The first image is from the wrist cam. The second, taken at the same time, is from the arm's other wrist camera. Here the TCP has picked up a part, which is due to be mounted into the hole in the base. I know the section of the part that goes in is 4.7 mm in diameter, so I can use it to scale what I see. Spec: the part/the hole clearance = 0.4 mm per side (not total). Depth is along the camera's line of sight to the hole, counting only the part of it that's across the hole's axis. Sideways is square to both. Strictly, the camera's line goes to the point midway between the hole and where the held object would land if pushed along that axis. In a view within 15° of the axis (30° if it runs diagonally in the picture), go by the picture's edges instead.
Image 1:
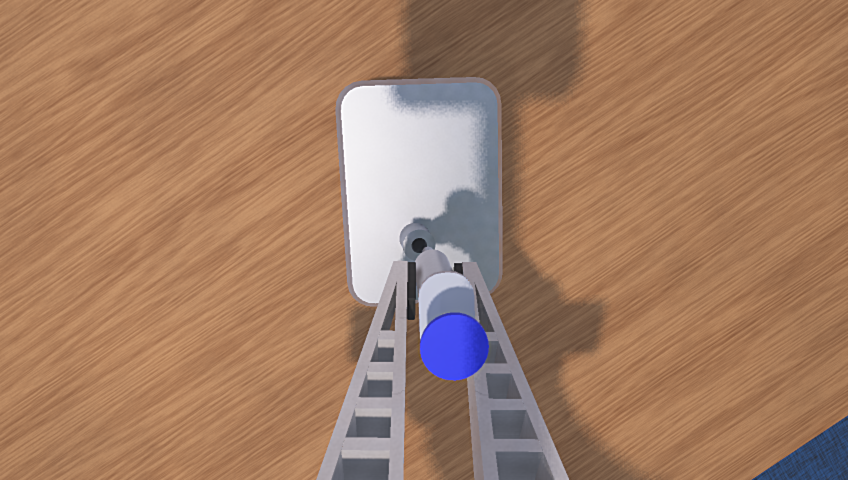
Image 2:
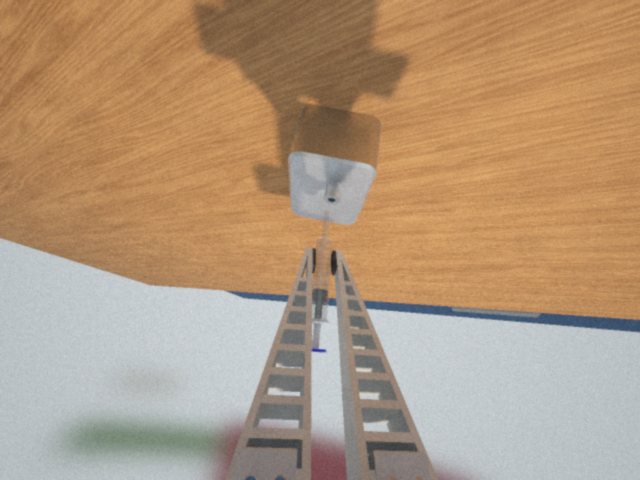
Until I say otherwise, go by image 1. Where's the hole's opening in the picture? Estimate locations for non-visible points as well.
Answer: [419, 245]
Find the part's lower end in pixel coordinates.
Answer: [428, 252]
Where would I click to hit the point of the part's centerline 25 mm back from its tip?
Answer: [432, 269]
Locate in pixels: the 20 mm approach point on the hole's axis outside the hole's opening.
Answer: [427, 259]
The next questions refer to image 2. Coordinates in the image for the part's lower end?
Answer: [327, 212]
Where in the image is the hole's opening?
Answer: [331, 200]
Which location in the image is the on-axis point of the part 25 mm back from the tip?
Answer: [324, 246]
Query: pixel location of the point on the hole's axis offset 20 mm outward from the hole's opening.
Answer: [327, 225]
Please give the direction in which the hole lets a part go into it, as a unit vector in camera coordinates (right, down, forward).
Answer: [0.17, -0.90, 0.41]
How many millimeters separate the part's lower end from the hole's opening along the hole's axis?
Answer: 10.3 mm
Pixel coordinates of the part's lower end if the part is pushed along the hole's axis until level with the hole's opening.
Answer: [329, 199]
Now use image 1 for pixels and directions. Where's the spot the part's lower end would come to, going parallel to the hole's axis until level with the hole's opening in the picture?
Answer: [423, 245]
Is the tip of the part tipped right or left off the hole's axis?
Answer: Right
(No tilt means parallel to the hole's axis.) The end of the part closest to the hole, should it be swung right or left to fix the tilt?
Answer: It should be swung left.
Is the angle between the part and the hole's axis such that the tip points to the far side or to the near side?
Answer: Far side
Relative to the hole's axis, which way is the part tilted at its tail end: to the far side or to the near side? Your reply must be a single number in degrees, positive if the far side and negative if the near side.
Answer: -4
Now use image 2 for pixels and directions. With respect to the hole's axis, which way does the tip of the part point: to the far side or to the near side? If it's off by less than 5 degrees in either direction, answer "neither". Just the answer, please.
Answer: neither
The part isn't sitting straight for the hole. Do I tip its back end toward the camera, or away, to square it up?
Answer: Toward
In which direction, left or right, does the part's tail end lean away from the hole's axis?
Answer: Right
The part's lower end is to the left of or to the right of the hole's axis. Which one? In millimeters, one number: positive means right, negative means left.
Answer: -1.5
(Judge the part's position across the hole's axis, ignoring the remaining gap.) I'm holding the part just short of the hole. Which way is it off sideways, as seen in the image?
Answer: Left.
